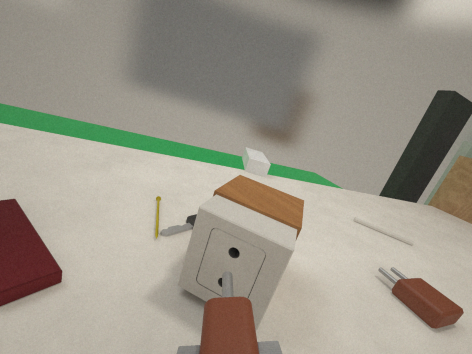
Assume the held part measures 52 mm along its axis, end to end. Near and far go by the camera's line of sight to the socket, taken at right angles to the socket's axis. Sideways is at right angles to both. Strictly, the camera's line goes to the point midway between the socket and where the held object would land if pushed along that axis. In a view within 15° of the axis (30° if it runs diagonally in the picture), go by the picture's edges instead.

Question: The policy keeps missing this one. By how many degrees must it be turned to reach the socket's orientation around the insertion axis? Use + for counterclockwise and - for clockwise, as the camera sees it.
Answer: -18°
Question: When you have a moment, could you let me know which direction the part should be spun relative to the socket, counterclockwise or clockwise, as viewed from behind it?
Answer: Clockwise
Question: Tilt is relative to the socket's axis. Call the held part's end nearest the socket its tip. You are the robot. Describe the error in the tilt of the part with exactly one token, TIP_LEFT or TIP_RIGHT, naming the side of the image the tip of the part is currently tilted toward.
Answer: TIP_LEFT
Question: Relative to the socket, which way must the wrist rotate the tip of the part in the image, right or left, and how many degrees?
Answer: Right, 21 degrees
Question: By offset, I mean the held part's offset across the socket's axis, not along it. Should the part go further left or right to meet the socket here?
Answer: left
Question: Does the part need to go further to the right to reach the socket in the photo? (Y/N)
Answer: N
